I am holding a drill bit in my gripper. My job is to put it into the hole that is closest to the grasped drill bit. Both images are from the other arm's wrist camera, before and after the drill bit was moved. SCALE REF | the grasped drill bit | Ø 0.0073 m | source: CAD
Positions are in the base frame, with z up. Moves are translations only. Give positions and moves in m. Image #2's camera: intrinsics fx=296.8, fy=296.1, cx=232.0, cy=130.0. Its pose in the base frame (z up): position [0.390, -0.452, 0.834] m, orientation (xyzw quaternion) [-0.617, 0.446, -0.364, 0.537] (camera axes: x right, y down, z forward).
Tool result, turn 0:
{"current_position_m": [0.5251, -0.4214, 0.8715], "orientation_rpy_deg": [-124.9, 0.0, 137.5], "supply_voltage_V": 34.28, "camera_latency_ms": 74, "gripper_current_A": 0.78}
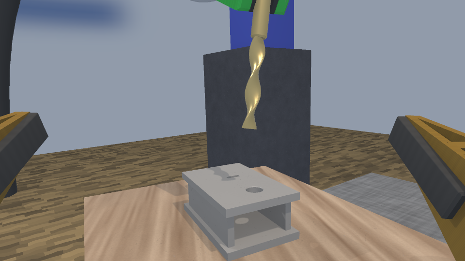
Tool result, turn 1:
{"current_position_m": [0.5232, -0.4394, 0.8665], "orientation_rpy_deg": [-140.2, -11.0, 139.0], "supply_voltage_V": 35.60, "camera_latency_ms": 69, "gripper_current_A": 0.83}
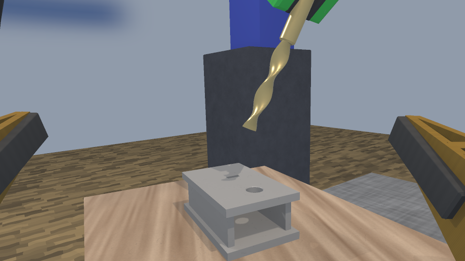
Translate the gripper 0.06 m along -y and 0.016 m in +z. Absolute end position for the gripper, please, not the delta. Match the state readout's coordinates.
[0.5232, -0.4994, 0.8825]
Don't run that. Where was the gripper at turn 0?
[0.5251, -0.4214, 0.8715]
